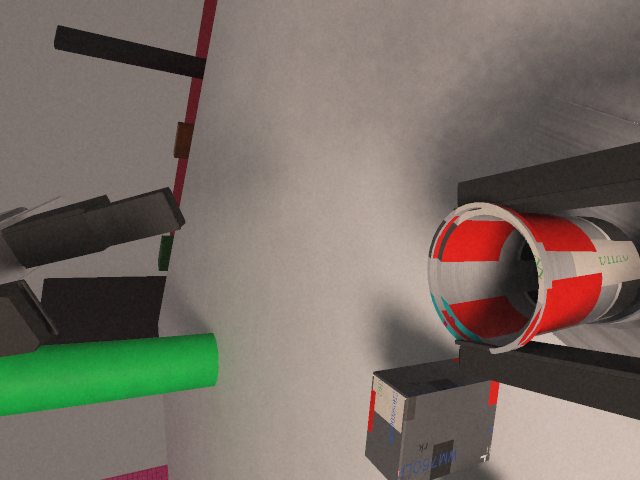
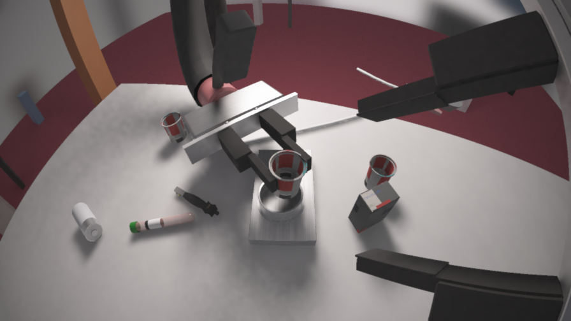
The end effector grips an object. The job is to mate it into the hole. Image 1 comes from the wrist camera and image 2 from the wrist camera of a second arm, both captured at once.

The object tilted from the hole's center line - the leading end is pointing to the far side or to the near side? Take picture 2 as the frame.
Far side

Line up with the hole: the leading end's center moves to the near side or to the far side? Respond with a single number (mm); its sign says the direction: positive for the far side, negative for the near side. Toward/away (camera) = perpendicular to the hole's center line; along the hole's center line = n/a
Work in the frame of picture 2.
-5

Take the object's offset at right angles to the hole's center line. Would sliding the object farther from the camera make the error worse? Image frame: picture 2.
Yes

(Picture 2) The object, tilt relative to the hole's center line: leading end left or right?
Left

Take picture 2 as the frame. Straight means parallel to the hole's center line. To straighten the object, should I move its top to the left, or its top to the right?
Top to the left
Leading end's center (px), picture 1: x=583, y=268
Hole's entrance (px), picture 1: x=575, y=240
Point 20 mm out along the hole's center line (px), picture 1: x=523, y=238
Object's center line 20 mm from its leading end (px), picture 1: x=524, y=273
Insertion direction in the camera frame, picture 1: [0.88, 0.02, 0.47]
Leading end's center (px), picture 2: x=285, y=187
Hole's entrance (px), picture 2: x=280, y=193
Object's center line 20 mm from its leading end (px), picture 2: x=286, y=174
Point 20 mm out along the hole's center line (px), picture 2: x=279, y=180
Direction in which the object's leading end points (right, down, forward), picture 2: [-0.06, 0.60, 0.80]
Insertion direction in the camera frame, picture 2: [0.02, 0.63, 0.78]
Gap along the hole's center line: 1 mm
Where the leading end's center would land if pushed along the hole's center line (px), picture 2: x=285, y=188
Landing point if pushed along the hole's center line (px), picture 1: x=586, y=267

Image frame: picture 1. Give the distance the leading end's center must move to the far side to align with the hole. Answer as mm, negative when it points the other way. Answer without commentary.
2
